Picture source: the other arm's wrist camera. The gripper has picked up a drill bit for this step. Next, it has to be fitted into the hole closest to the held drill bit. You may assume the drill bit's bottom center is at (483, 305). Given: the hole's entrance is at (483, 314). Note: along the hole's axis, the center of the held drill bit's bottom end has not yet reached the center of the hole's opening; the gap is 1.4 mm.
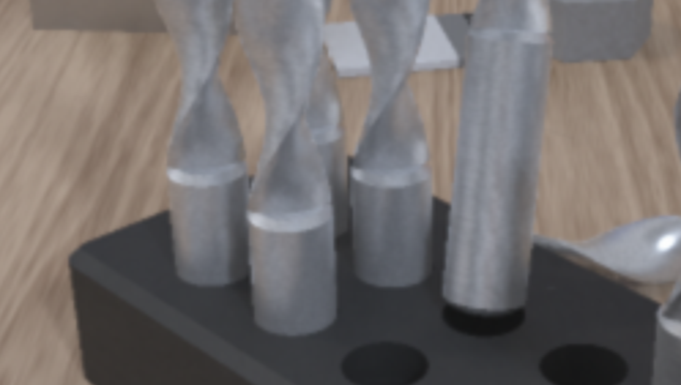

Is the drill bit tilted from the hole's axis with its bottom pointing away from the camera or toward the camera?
toward

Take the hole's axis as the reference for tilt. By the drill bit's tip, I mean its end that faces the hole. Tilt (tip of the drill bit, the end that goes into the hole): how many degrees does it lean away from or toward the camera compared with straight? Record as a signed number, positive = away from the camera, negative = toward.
-16°

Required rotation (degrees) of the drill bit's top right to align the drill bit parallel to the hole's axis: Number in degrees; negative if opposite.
-5

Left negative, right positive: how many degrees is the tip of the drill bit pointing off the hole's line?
-5°

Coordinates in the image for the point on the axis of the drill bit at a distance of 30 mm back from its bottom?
(505, 80)

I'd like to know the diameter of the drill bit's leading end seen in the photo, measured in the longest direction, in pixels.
66 px

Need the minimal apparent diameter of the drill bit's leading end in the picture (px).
17 px

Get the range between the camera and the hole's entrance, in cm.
21.3 cm

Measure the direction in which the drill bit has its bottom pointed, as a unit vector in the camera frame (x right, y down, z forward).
[-0.08, 0.96, 0.25]

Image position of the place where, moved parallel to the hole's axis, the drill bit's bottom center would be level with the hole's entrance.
(483, 314)

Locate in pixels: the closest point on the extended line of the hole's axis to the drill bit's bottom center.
(483, 305)
